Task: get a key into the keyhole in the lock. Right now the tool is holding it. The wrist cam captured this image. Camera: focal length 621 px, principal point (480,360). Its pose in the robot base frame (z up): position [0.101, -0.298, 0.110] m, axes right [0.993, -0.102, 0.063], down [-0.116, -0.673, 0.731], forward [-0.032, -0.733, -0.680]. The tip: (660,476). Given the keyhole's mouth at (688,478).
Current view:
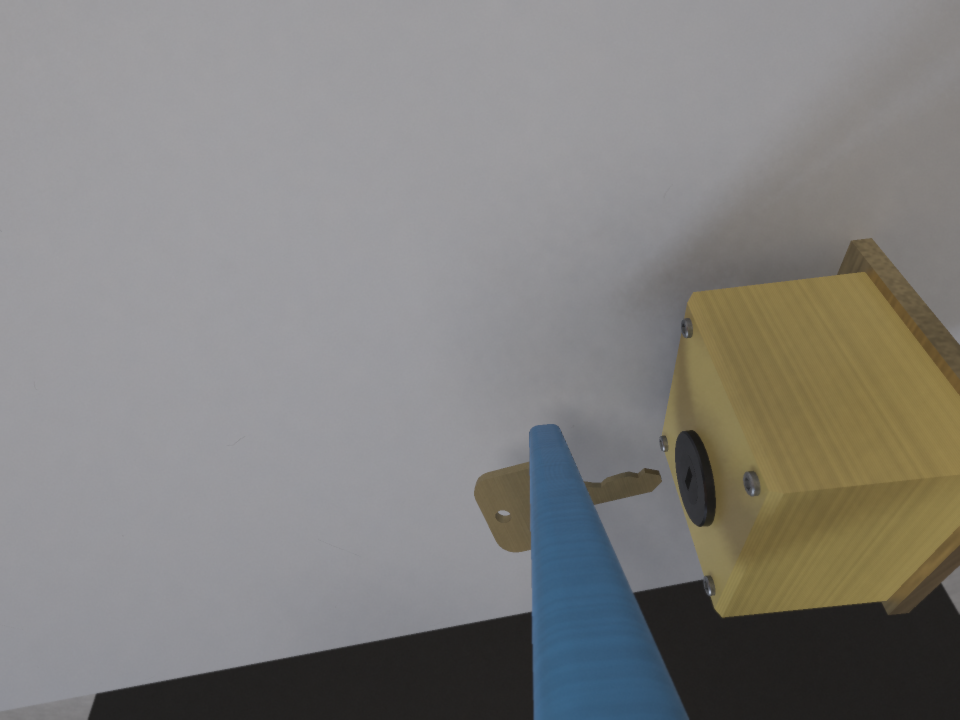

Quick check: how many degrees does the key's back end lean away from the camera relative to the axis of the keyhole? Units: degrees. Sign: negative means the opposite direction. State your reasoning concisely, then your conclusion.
If it were straight, the key would be seen about 77° from end-on
It's seen about 94° from end-on
Its back end leans 94 - 77 = 17° away from the camera, so its tip points towards the camera
So: 17
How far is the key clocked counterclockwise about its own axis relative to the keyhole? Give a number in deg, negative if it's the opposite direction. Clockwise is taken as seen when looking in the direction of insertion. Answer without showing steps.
24
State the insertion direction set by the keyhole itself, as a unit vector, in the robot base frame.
[1.00, 0.00, 0.00]
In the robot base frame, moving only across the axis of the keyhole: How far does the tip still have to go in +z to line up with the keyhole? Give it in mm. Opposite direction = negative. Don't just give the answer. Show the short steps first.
Move down in the image ≈ 1.2 mm, along [0.00, -0.51, 0.86]
Move away from the camera ≈ 0.2 mm, along [0.00, -0.86, -0.51]
z: 1.2 × 0.86 + 0.2 × -0.51 = 0.9 mm
So: 0.9
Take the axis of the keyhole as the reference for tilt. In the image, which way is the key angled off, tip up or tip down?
Tip up
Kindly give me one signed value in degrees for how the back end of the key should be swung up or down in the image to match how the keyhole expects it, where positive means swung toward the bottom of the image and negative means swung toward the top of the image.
-7°
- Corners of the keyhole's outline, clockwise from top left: (689,465), (692,475), (688,491), (685,481)
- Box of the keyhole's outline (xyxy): [685, 465, 692, 491]
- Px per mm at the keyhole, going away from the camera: 1.2
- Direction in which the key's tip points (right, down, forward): [0.92, -0.29, -0.28]
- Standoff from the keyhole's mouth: 6.4 mm
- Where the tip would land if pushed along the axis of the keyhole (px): (688,473)
